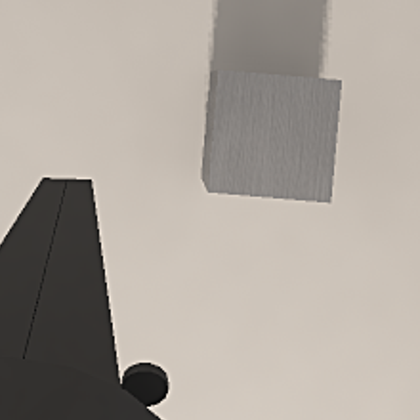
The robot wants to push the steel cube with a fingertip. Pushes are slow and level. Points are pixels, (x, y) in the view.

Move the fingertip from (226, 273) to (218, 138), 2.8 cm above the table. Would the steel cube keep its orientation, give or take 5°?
No
